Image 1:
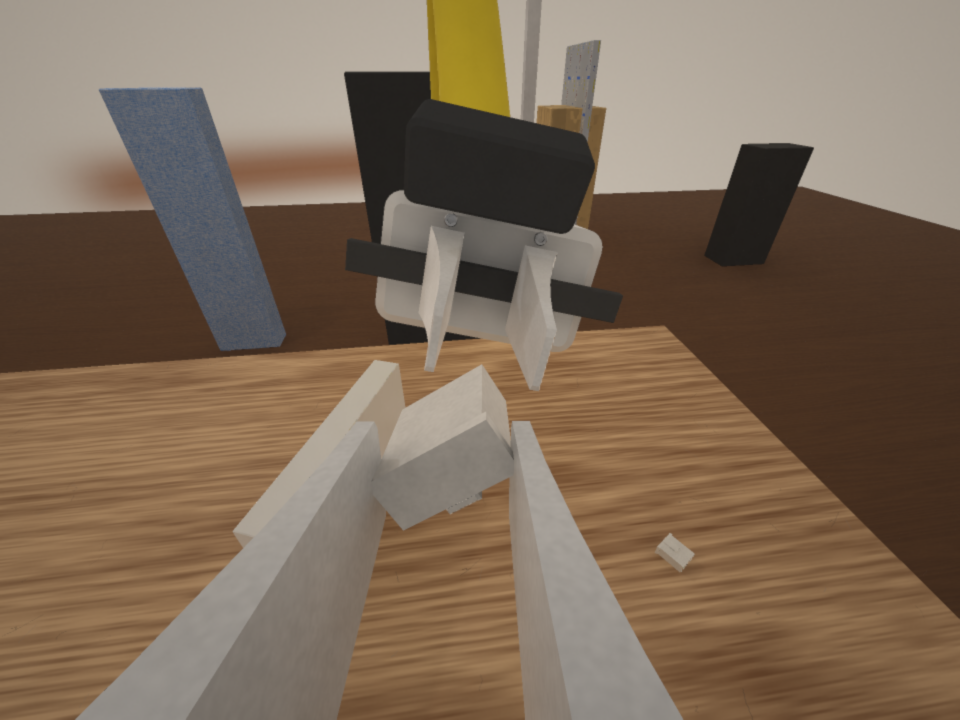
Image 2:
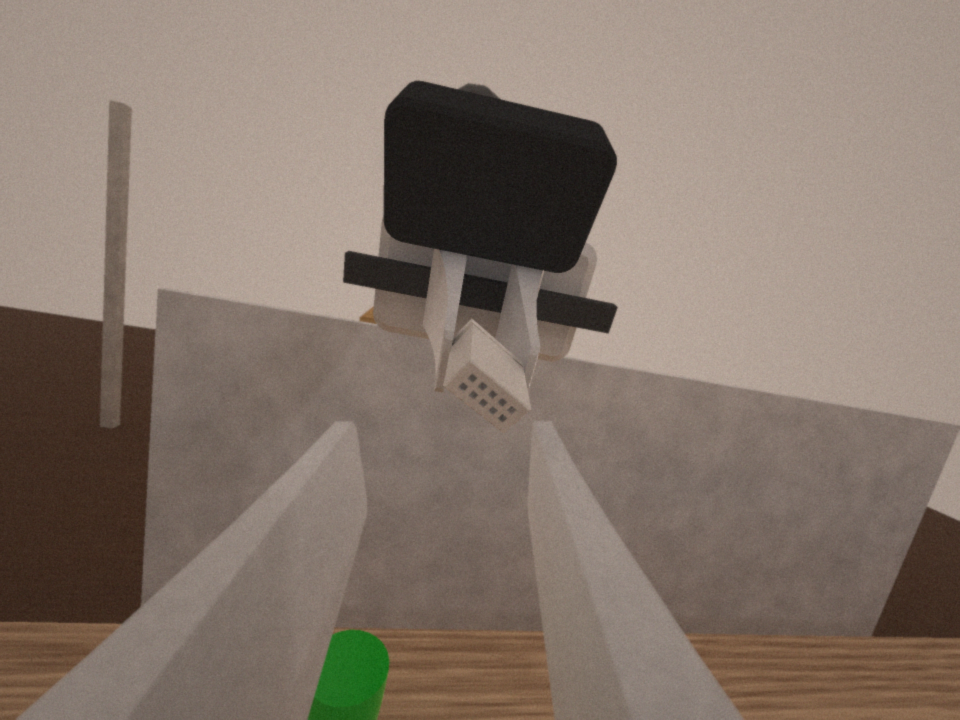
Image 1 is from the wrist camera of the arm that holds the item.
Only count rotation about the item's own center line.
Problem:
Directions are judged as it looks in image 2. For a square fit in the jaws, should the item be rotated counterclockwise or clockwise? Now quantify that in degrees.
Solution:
counterclockwise, 31.3°
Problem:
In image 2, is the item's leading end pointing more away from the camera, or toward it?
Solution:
toward
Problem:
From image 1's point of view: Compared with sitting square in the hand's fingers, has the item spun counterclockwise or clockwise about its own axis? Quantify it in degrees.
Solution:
counterclockwise, 31.3°
